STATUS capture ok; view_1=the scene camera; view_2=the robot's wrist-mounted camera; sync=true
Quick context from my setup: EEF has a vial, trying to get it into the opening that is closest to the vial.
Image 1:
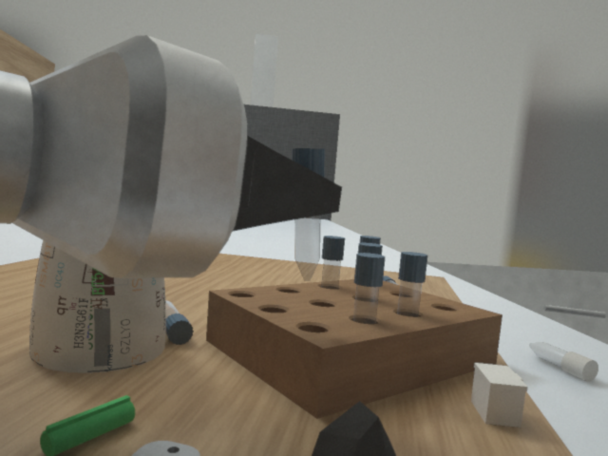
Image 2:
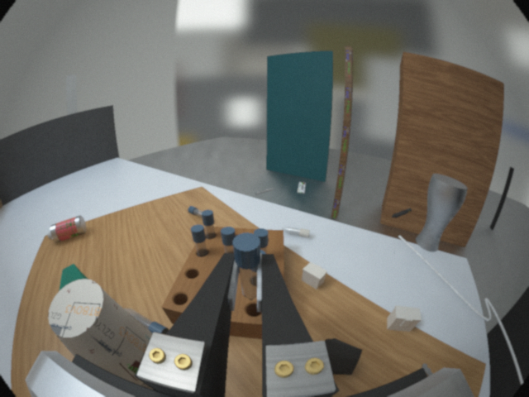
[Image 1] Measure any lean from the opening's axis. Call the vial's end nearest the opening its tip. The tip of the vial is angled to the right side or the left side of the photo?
It is angled to the right side.

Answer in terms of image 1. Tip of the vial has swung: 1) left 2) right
2

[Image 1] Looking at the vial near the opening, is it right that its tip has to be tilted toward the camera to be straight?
Yes

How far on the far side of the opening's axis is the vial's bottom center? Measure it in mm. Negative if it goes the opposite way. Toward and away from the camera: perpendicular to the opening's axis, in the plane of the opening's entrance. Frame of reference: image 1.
-2.4

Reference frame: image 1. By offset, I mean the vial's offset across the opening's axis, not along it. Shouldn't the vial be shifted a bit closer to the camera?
No
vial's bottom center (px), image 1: (307, 280)
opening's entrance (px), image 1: (313, 327)
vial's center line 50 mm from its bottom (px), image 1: (308, 167)
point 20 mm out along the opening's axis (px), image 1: (317, 283)
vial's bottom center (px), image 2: (251, 298)
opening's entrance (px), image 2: (254, 309)
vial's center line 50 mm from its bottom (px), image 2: (247, 251)
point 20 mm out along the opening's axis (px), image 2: (253, 294)
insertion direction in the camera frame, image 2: [-0.01, 0.91, 0.42]
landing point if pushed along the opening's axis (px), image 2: (252, 314)
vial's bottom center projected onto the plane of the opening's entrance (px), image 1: (303, 327)

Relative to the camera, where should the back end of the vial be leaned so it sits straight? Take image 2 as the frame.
Away from the camera

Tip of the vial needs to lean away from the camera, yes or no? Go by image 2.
No
